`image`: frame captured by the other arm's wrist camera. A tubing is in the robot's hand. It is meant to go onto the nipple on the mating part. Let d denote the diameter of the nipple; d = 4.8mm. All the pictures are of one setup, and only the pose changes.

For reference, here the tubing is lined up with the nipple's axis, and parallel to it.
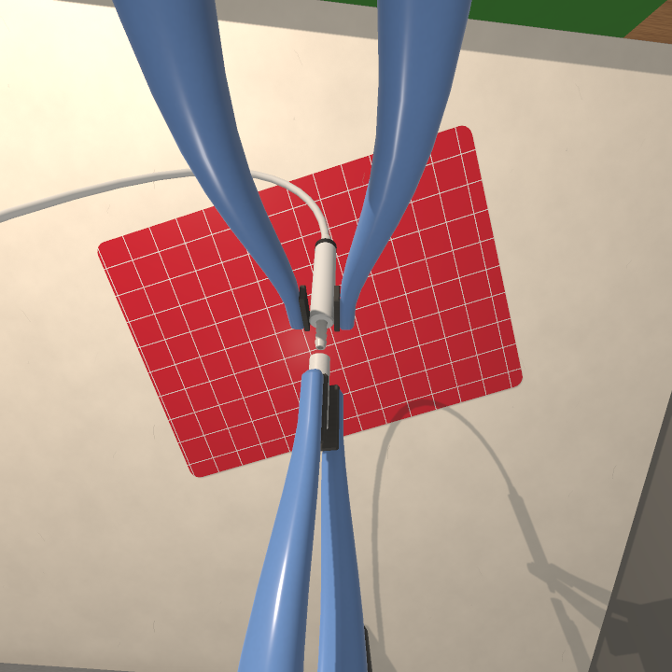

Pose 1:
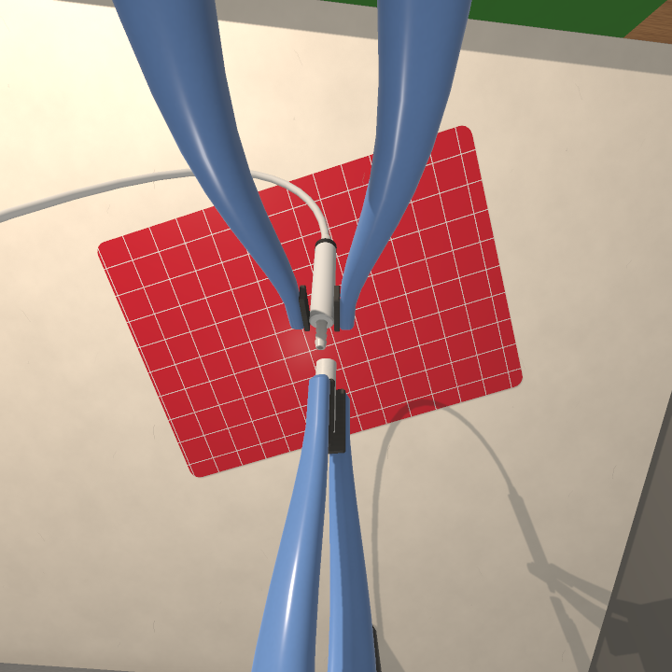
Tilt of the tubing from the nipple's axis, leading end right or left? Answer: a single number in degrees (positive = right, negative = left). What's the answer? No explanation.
0

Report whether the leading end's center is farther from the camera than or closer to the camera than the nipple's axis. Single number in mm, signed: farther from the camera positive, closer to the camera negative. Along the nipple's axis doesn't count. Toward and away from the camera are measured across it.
3.6

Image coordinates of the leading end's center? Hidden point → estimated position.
(326, 362)

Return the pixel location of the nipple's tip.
(320, 347)

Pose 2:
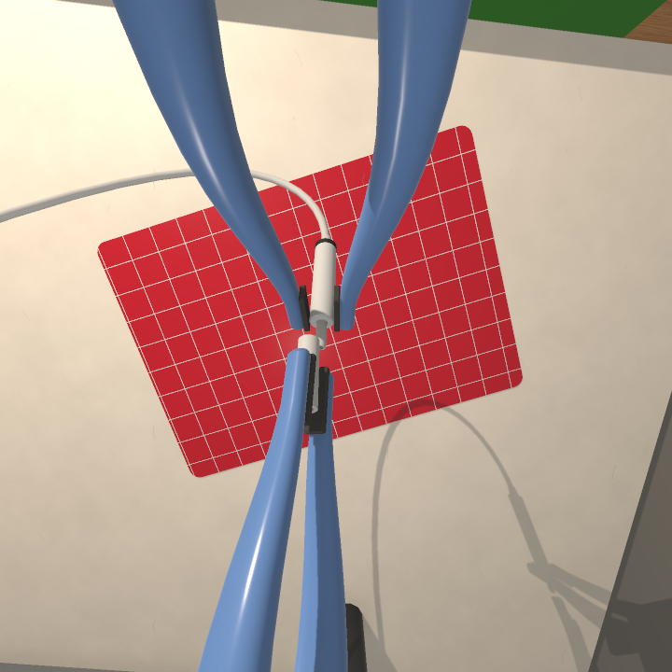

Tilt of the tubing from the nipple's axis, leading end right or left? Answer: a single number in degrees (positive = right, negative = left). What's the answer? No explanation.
-1

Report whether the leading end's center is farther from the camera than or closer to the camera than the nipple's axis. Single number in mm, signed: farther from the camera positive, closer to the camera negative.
-7.2

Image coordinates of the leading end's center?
(309, 340)

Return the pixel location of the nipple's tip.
(320, 347)

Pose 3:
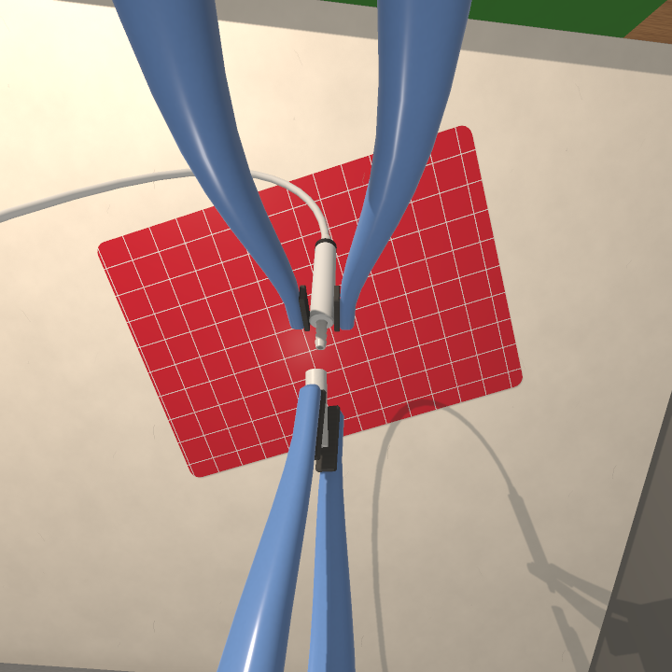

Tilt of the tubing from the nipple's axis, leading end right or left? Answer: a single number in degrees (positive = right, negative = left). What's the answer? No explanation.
-3

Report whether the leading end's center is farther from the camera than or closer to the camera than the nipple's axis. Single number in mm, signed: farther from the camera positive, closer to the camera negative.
1.4

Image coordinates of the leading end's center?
(316, 371)

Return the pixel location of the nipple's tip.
(320, 347)
